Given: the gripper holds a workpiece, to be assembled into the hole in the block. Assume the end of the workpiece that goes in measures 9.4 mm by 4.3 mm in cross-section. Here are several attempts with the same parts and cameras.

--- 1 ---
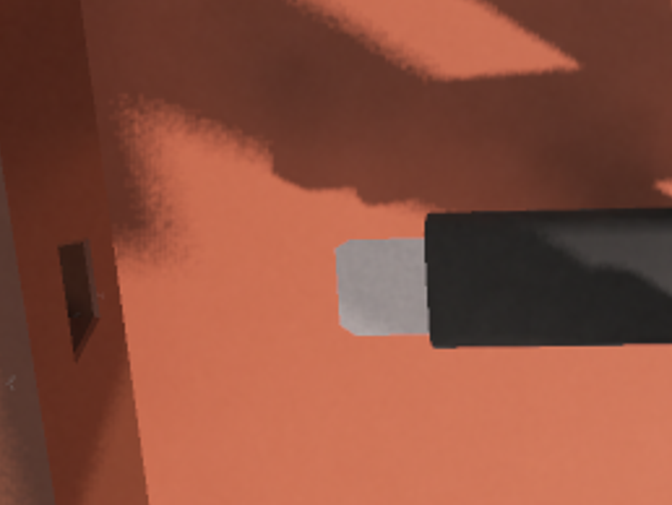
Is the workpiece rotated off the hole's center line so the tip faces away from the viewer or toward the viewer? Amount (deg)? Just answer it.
Away, 4°
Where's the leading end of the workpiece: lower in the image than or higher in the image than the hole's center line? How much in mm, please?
Higher, 0.1 mm
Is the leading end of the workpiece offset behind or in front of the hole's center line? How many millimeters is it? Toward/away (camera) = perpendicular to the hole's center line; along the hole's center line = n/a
Behind, 5.4 mm
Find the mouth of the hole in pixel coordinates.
(80, 291)
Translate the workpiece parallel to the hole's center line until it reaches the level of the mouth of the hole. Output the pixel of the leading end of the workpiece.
(105, 288)
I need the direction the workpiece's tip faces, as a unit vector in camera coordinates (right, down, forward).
[-1.00, 0.03, 0.07]
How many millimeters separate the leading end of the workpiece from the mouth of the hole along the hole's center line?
23.3 mm

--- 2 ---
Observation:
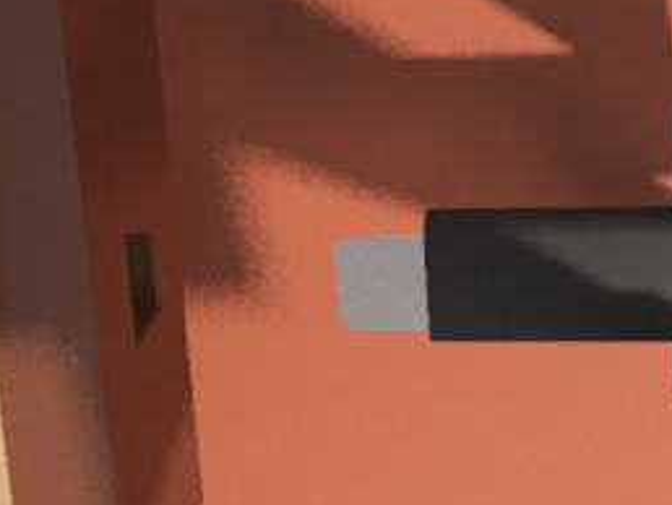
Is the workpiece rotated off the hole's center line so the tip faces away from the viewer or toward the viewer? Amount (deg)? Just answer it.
0°
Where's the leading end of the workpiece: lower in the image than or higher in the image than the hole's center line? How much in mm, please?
Higher, 0.1 mm
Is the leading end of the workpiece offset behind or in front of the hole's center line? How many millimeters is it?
Behind, 0.5 mm
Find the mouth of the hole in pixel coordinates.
(144, 278)
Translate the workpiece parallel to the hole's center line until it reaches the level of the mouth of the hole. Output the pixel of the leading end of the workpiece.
(146, 277)
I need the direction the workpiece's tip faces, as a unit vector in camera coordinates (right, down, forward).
[-1.00, 0.02, 0.07]
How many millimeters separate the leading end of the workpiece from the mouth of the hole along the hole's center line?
19.6 mm
